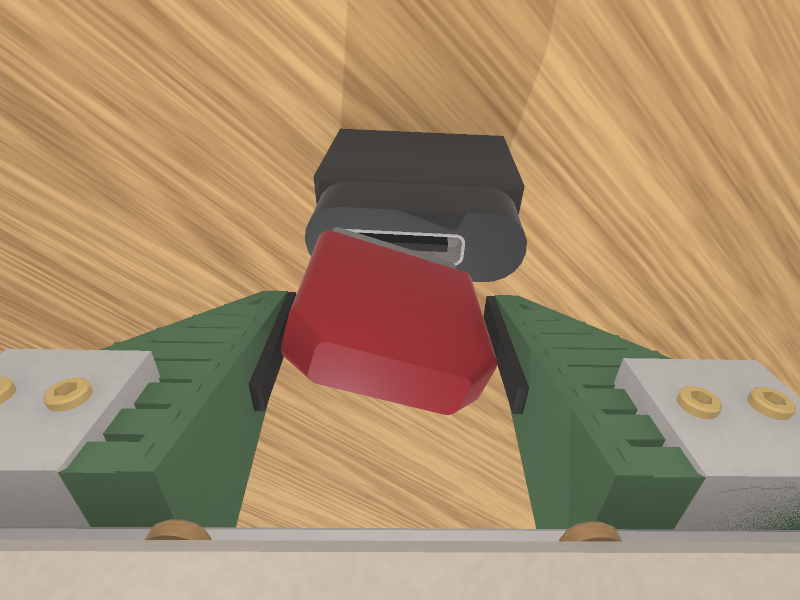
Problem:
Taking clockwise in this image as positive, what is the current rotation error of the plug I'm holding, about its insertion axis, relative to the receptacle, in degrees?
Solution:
+17°

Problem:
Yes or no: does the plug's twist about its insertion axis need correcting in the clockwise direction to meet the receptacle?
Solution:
No

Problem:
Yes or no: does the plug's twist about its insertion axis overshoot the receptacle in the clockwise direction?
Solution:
Yes

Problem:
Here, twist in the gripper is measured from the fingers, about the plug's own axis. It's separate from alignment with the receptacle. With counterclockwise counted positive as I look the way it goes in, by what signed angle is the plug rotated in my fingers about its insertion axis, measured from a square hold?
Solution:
-17°

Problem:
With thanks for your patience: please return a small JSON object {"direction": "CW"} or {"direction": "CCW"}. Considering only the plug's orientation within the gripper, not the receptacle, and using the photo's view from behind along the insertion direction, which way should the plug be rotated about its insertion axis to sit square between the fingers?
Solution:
{"direction": "CCW"}

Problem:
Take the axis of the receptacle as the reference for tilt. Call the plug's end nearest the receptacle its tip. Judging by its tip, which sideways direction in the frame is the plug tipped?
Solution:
Left

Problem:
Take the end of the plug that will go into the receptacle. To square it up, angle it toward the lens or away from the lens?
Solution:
Toward the lens

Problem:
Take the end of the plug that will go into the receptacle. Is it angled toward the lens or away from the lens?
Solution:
Away from the lens

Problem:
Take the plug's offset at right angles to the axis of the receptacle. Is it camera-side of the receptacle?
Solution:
Yes.

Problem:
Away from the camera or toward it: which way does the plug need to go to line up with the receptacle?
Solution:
away

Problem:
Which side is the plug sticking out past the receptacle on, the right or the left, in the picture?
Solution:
left

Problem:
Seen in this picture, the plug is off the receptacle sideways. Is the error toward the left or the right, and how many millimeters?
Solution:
Toward the left, 1.7 mm
